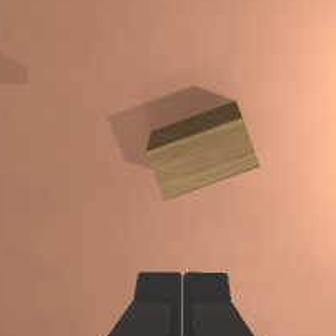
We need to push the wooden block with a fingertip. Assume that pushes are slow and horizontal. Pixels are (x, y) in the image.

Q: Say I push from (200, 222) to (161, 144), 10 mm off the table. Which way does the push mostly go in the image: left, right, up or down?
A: up

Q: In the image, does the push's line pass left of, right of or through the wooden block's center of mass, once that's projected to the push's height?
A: Left of it

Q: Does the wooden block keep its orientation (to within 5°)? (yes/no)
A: no
